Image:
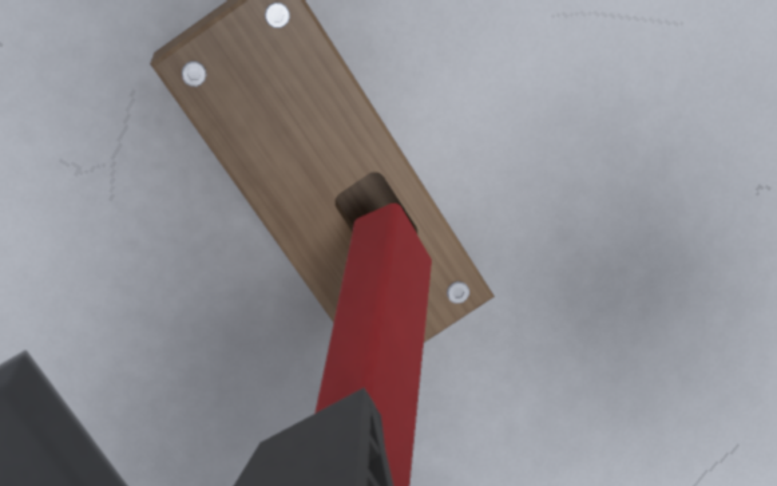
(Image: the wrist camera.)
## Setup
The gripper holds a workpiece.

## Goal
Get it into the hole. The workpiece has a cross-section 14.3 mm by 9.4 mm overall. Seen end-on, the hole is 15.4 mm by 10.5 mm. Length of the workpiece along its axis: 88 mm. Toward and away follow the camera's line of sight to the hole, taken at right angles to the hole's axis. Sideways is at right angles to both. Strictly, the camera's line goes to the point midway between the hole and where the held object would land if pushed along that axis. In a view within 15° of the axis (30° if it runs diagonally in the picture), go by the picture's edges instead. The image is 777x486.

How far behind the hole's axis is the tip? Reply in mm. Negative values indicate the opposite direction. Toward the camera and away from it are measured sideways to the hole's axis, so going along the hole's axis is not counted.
+2.9
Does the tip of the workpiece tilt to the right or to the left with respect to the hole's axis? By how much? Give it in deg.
17° right
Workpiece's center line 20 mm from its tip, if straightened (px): (410, 274)
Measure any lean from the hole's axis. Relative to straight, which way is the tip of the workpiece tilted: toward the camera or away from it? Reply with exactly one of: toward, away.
toward
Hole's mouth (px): (376, 217)
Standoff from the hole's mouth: 9.8 mm
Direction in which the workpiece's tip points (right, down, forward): [0.10, -0.59, 0.80]
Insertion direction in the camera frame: [-0.11, -0.37, 0.92]
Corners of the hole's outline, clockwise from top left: (330, 199), (378, 167), (422, 235), (375, 266)
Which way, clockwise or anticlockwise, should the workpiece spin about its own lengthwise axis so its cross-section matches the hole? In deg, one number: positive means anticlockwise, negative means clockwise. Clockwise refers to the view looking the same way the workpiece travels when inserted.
+3
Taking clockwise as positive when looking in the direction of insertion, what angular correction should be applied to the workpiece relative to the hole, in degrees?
-3°
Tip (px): (393, 243)
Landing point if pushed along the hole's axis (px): (385, 230)
